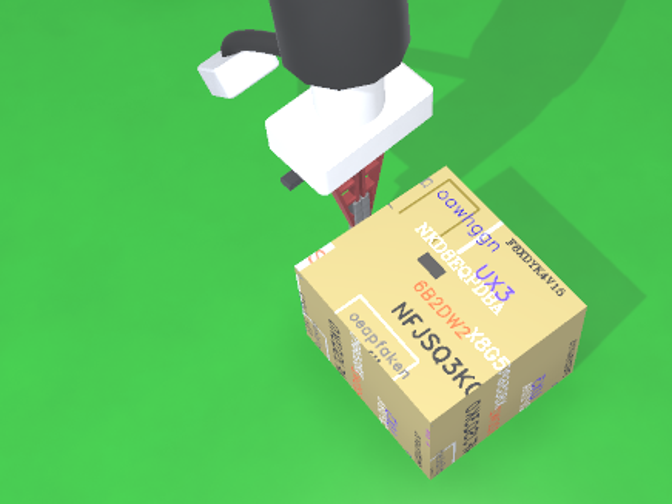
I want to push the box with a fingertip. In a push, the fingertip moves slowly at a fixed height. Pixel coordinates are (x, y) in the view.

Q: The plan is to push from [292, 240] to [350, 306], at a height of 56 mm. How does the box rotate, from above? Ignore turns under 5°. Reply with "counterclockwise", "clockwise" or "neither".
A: counterclockwise
